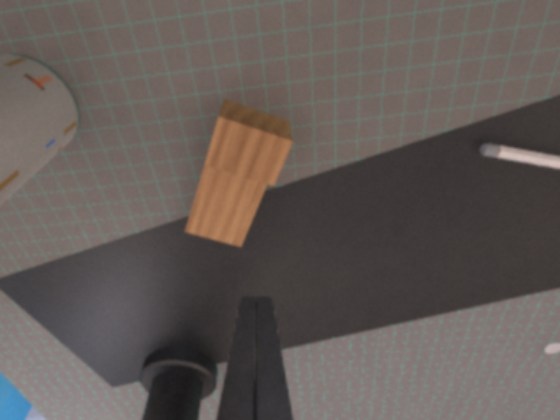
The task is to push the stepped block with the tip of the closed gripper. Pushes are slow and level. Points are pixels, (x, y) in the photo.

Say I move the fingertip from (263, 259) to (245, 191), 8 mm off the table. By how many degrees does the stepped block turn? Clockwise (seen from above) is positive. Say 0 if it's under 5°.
20
